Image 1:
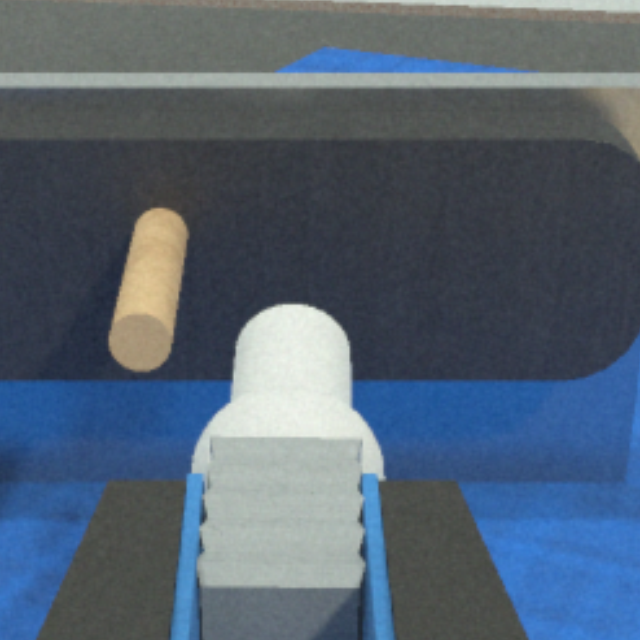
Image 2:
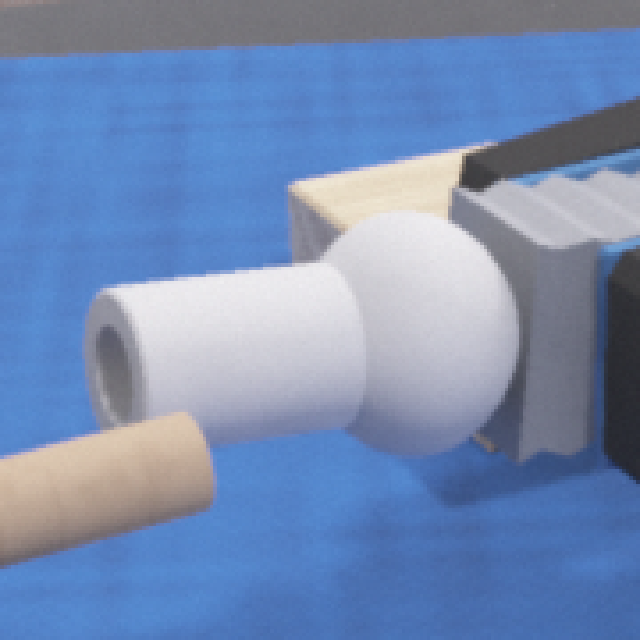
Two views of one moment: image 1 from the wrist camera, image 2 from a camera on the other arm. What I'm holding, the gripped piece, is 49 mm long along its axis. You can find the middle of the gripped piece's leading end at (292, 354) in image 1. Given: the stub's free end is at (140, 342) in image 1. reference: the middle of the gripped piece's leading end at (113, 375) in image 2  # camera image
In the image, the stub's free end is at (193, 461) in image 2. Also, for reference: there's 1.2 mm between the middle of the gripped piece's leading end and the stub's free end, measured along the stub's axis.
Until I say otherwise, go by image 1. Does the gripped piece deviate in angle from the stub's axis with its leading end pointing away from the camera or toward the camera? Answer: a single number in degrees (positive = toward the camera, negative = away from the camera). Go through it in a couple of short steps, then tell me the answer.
If it were straight, the gripped piece would be seen about 24° from end-on
It's seen about 30° from end-on
Its back end leans 30 - 24 = 6° away from the camera, so its leading end points toward the camera
Final answer: 6

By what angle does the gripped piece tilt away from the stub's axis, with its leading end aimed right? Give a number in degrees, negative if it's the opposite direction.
1
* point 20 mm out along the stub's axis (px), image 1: (123, 428)
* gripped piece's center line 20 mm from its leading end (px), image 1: (288, 461)
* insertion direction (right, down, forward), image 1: [0.00, -0.52, 0.85]
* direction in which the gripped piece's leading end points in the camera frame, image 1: [0.03, -0.61, 0.79]
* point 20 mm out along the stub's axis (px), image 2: (467, 387)
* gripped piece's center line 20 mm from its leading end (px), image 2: (373, 339)
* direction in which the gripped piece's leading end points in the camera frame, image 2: [-0.90, 0.16, -0.40]
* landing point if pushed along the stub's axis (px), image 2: (96, 379)
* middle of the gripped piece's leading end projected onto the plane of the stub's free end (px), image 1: (292, 349)
